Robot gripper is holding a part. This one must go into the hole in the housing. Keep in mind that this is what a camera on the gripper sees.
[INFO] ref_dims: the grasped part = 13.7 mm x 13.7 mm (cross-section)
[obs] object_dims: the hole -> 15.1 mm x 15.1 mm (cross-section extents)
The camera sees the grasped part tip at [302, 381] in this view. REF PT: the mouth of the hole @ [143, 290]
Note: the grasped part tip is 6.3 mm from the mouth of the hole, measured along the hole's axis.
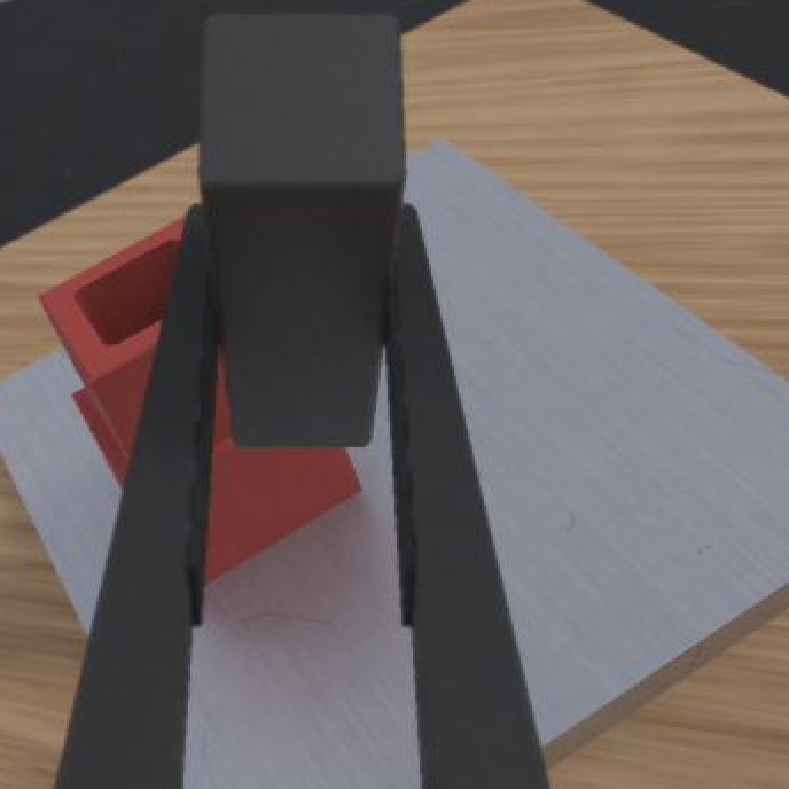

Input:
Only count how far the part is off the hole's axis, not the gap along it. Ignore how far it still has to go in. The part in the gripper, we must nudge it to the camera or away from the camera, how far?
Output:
Away from the camera, 37.3 mm.
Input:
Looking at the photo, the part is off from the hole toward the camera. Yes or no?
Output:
Yes
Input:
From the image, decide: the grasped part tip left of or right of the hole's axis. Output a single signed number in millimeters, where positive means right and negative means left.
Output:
11.8
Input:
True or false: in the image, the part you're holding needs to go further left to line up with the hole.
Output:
True
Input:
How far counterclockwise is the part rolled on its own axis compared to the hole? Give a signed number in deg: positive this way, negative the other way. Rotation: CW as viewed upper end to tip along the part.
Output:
-31
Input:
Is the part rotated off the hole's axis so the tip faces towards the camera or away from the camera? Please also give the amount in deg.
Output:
Away, 33°
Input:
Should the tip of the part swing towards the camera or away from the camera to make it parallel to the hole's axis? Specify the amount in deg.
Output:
Towards, 33°
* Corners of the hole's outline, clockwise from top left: [70, 293], [175, 236], [219, 287], [107, 349]
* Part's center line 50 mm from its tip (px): [302, 127]
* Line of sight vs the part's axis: 21°
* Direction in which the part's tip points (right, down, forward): [0.00, 0.47, 0.88]
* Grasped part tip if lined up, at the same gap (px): [124, 250]
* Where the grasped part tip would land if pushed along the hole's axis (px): [320, 426]
